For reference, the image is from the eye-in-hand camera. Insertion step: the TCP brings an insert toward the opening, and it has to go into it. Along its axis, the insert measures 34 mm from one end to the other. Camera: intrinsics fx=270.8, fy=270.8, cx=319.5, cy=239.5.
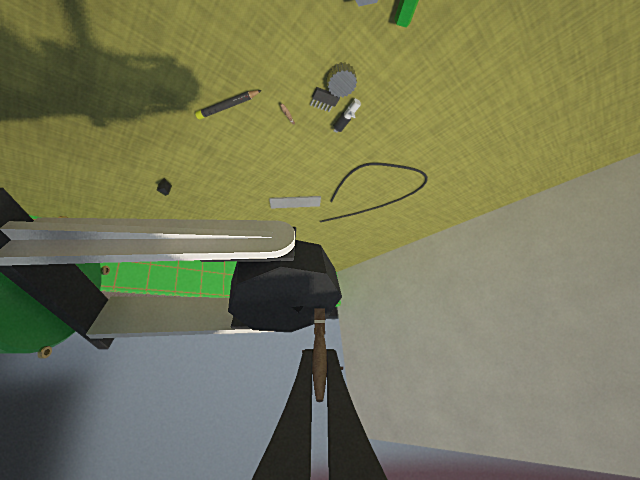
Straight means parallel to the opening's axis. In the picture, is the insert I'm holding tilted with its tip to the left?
No
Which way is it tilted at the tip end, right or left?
right
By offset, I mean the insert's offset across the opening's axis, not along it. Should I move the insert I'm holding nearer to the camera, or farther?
I should move it nearer.
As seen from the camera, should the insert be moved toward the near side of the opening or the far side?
near
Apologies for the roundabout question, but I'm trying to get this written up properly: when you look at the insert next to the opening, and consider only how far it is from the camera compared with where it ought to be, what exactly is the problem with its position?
It's too far from the camera
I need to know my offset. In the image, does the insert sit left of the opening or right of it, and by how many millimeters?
Right of it, 9 mm
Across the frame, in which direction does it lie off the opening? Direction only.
right
